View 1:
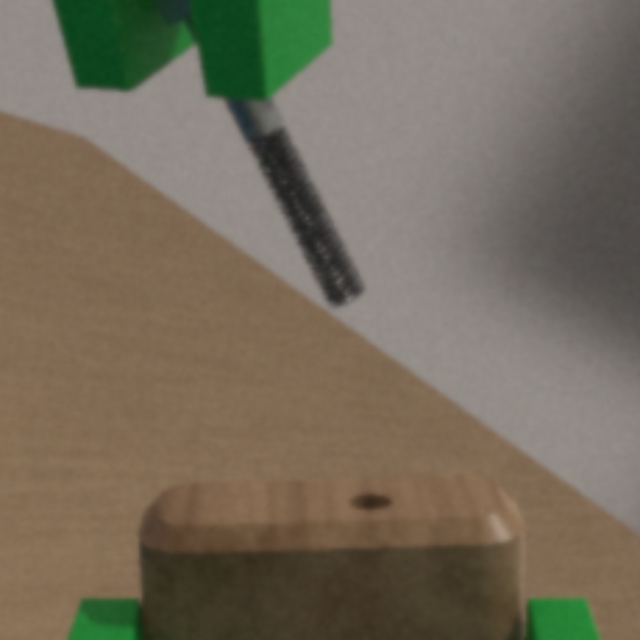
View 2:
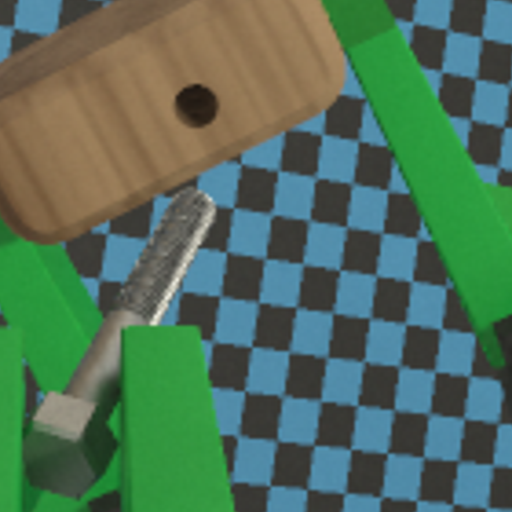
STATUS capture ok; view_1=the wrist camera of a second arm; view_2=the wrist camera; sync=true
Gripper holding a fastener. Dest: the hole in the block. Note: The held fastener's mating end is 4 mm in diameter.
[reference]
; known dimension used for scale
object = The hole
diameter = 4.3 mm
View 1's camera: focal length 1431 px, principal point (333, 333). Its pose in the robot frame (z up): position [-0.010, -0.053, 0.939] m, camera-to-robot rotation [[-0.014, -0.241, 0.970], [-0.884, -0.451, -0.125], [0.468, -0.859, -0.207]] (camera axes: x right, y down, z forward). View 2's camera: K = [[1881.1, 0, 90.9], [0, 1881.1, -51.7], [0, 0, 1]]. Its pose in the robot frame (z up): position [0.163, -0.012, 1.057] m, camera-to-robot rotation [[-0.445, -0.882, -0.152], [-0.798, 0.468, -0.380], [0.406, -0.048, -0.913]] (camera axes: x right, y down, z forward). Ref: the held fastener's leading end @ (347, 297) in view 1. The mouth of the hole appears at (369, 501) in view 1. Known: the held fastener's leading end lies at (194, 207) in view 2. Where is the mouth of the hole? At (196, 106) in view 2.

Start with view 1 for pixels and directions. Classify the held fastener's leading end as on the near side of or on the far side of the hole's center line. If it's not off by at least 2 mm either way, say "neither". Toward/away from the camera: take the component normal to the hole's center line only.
Near side
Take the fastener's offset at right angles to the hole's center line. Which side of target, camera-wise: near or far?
Near.
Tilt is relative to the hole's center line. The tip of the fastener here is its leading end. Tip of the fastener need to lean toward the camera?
Yes
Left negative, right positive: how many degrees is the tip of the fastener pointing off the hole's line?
25°
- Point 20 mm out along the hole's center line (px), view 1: (368, 298)
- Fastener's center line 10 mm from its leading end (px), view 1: (299, 200)
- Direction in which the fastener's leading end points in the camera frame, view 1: [0.43, 0.84, 0.33]
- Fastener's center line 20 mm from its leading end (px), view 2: (113, 355)
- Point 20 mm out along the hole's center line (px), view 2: (202, 169)
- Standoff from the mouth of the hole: 20.7 mm
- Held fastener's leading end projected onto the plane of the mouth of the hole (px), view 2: (188, 137)
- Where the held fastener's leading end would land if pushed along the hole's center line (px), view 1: (349, 511)
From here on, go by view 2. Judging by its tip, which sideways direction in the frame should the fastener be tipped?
Left
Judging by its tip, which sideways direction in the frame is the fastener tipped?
Right
